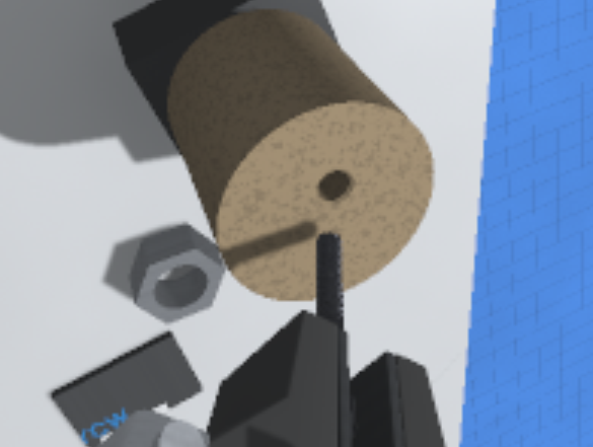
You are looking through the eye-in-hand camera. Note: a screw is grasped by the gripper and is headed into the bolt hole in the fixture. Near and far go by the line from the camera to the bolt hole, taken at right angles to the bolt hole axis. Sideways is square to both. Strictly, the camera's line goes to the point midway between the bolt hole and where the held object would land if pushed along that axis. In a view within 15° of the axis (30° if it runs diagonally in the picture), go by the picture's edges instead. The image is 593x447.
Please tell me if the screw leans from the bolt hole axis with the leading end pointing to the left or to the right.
Right
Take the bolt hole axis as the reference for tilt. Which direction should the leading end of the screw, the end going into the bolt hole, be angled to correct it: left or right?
left
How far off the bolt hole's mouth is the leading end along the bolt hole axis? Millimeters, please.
3 mm
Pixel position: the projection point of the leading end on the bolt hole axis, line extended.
(342, 199)
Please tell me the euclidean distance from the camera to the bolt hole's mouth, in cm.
11.6 cm
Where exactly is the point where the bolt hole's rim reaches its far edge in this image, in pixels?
(341, 199)
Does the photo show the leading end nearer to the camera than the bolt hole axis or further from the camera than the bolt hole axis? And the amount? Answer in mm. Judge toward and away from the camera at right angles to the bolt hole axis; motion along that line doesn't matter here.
Further, 5 mm
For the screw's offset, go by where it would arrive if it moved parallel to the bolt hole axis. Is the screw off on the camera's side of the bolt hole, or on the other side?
the other side
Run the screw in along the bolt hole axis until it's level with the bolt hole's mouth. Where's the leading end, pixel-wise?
(321, 227)
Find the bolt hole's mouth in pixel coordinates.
(334, 187)
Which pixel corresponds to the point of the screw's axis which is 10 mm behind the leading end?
(329, 294)
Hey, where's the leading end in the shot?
(329, 239)
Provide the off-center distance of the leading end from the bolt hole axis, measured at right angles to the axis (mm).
7 mm
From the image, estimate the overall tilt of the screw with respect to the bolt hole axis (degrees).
23 degrees
